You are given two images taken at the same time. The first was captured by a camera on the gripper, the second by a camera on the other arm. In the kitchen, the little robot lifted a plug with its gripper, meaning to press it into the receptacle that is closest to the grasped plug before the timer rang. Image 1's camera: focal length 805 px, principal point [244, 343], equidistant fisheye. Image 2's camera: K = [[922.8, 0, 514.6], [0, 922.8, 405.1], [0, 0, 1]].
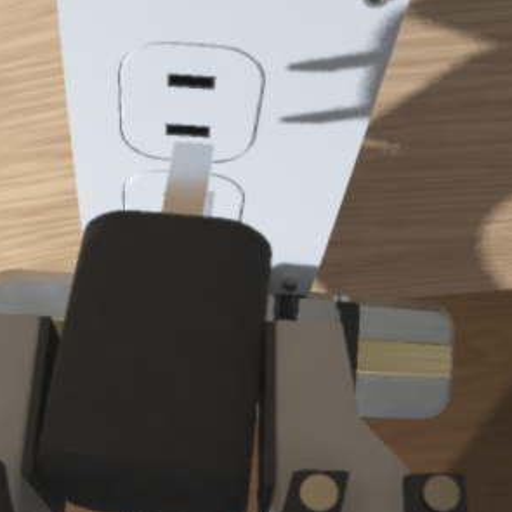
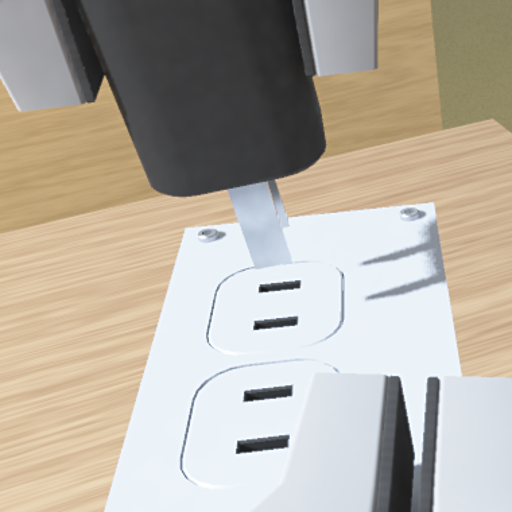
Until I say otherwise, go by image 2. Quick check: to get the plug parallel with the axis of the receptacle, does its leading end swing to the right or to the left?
Left
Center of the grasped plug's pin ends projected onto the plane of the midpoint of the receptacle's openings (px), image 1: [199, 112]
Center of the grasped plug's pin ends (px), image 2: [273, 246]
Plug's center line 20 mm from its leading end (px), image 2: [238, 140]
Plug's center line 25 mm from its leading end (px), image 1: [174, 300]
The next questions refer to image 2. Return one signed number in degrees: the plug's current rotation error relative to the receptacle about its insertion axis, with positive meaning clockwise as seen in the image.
-4
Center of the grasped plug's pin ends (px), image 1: [195, 168]
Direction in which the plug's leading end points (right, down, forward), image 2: [0.11, 0.75, 0.65]
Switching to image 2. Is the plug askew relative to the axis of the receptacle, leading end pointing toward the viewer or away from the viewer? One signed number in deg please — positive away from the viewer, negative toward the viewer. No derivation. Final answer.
1
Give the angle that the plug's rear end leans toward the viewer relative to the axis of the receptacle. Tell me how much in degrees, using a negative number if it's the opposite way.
1
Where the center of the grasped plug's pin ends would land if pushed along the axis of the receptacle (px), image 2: [287, 307]
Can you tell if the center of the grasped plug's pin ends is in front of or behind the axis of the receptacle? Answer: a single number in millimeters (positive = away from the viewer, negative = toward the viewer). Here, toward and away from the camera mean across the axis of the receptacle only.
-2
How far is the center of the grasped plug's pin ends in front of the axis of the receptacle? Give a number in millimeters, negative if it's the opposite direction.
2
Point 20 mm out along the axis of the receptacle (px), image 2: [254, 206]
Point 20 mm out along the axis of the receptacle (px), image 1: [182, 198]
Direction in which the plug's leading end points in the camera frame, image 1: [0.10, -0.90, 0.42]
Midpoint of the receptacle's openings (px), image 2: [277, 304]
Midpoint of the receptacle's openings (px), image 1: [189, 107]
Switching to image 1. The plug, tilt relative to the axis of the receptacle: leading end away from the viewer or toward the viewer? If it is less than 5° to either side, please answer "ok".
ok
